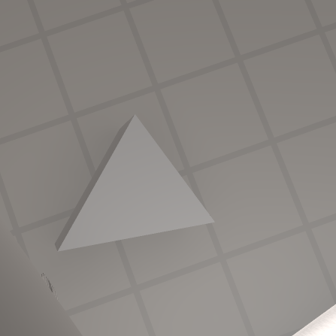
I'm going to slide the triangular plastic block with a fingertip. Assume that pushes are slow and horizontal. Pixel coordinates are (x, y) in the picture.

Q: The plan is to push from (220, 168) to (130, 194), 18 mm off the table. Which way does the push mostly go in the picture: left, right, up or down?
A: left

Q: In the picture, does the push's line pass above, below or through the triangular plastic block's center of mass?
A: Through it

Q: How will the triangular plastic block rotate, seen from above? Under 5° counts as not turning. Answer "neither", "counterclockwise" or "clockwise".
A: neither
